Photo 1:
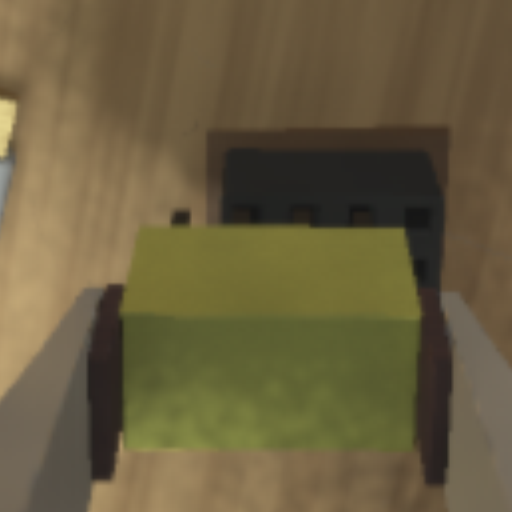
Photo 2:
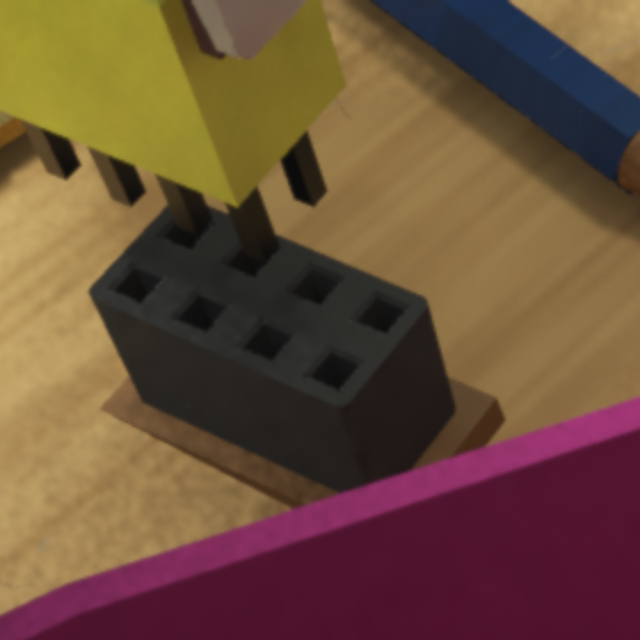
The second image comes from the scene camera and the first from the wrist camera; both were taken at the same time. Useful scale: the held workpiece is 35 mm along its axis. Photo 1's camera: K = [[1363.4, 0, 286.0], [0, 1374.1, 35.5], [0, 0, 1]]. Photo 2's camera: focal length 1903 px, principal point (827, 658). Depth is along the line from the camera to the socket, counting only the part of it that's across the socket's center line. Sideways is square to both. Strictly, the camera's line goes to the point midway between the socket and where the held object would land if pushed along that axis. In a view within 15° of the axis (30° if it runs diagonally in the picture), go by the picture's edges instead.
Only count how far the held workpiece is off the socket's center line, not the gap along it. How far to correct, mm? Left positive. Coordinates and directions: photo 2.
-2 mm
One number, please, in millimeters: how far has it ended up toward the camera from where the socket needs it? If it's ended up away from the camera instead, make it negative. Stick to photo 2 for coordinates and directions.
-9 mm
